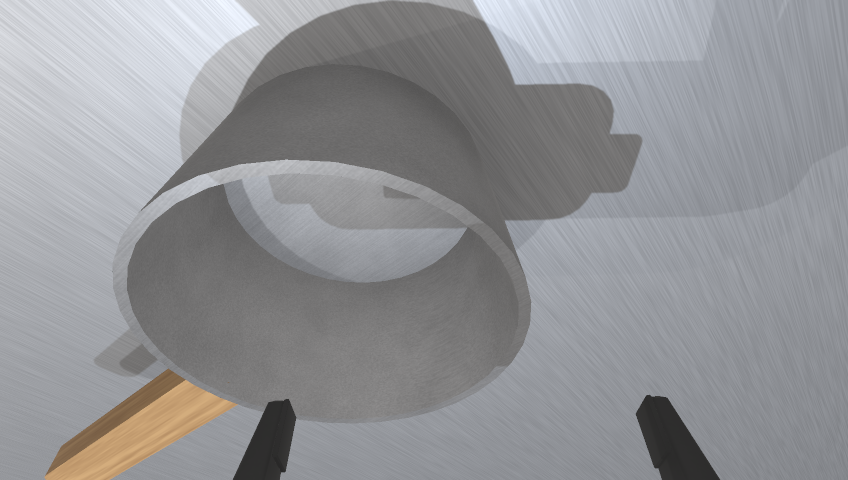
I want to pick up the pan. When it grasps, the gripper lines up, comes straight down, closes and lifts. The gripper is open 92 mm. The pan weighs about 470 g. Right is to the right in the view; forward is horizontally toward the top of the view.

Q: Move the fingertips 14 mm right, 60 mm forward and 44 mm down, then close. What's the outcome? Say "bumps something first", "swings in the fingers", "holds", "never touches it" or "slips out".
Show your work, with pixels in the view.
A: Open fingertips: [340, 122] and [710, 117]
Their height above the table: 44 mm
Way in: a finger hits the pan at [326, 161].
Answer: bumps something first

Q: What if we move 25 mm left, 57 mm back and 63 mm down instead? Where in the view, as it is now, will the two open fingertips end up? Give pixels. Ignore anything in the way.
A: [289, 339] and [497, 336]

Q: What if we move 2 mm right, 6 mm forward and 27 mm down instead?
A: [312, 315] and [621, 311]
